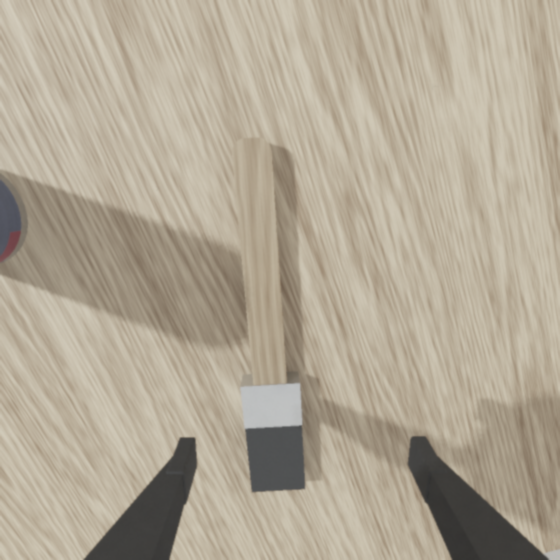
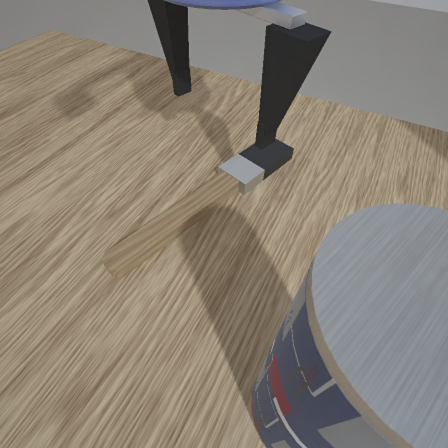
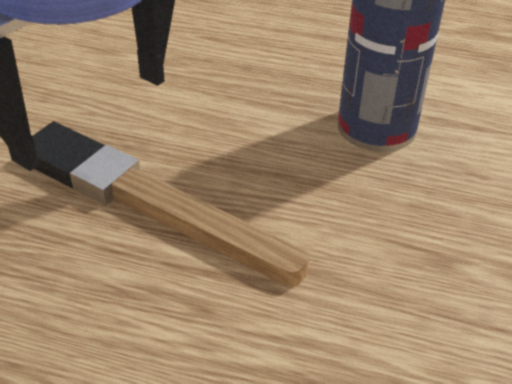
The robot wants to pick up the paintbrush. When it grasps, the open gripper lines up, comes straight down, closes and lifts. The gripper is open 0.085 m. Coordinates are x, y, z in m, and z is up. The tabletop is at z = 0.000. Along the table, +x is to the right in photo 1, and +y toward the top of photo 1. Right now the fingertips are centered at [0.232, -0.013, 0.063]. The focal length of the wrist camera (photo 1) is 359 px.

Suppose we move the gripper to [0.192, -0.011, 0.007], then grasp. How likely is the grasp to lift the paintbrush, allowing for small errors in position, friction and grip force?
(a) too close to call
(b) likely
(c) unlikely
a

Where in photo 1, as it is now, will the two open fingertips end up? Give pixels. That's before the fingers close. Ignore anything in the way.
[146, 376] and [300, 376]

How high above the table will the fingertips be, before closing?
0.007 m

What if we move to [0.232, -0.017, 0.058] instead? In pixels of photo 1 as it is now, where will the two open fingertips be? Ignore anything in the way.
[200, 450] and [402, 449]

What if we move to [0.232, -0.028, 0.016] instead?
[218, 411] and [375, 411]
